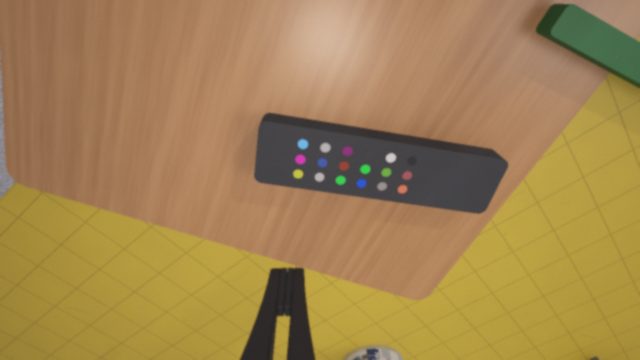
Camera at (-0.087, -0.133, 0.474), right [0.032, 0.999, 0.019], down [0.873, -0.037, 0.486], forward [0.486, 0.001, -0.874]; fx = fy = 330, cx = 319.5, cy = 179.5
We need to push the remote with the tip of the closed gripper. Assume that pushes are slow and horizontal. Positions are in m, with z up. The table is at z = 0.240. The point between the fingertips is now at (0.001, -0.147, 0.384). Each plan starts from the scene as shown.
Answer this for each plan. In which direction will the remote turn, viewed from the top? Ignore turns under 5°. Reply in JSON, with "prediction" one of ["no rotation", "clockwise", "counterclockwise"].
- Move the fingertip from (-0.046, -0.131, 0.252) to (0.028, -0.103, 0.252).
{"prediction": "counterclockwise"}
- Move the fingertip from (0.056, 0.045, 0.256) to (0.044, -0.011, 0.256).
{"prediction": "no rotation"}
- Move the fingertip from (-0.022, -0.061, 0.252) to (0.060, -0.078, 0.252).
{"prediction": "clockwise"}
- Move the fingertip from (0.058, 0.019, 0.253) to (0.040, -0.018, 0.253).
{"prediction": "no rotation"}
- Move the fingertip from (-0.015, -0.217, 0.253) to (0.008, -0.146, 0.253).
{"prediction": "no rotation"}
